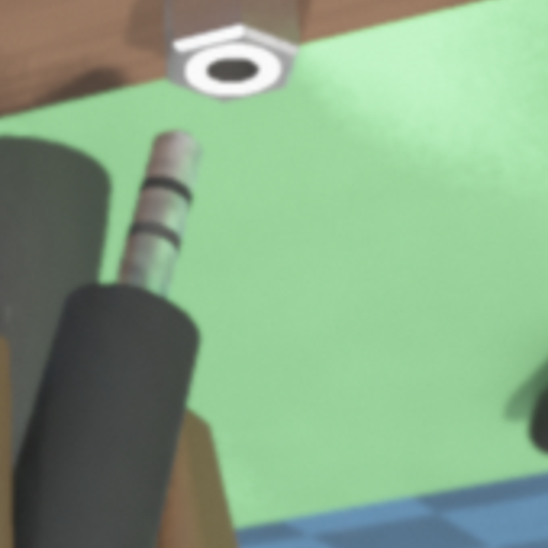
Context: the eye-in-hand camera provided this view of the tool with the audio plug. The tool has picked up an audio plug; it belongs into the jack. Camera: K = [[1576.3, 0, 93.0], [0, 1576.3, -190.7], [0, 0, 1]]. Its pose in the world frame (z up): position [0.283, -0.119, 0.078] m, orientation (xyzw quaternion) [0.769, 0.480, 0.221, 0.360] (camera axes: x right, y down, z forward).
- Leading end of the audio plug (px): [179, 141]
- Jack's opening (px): [232, 69]
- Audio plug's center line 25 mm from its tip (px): [85, 498]
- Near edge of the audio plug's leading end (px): [179, 129]
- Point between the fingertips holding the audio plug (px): [65, 379]
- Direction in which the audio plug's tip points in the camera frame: [0.25, -0.64, 0.72]
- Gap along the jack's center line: 3 mm
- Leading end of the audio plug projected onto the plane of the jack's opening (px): [178, 96]

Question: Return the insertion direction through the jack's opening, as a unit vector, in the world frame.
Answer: [0.00, 0.00, -1.00]

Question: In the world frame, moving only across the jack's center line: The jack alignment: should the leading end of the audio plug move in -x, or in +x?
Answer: -x

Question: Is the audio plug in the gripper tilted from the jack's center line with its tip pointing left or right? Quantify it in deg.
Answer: Right, 13°

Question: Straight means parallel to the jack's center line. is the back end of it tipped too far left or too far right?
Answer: left

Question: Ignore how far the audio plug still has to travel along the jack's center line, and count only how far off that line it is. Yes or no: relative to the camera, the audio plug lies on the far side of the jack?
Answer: Yes

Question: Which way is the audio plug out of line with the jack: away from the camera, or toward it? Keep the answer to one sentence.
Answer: It is out of line away from the camera.

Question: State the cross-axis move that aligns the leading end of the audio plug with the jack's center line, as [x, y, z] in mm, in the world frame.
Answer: [-1.6, 4.7, 0.0]

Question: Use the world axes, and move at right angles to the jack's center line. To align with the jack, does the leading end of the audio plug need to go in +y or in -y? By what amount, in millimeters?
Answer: +y, 5 mm

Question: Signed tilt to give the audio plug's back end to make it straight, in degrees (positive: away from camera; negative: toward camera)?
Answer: +9°

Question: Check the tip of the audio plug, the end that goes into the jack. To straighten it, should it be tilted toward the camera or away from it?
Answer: Toward the camera
